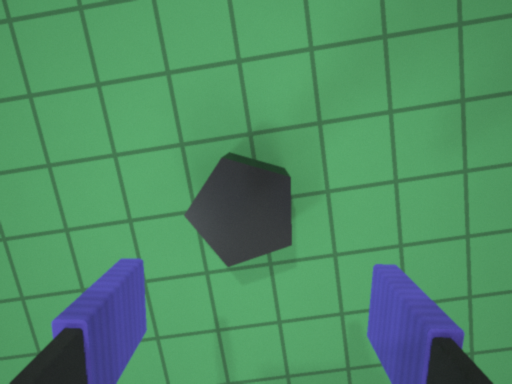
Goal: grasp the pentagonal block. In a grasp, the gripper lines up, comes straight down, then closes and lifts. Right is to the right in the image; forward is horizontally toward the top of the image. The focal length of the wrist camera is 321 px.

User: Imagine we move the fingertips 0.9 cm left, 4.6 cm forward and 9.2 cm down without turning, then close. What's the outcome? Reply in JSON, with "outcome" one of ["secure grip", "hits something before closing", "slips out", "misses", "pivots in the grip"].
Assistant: {"outcome": "slips out"}

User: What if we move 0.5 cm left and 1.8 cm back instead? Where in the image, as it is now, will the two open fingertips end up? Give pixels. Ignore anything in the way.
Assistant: (133, 348) and (349, 354)

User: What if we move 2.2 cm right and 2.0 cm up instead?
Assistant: (205, 337) and (487, 345)

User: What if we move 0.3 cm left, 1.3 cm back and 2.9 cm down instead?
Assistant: (165, 288) and (335, 292)

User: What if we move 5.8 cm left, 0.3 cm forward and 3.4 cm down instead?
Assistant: (34, 247) and (199, 251)
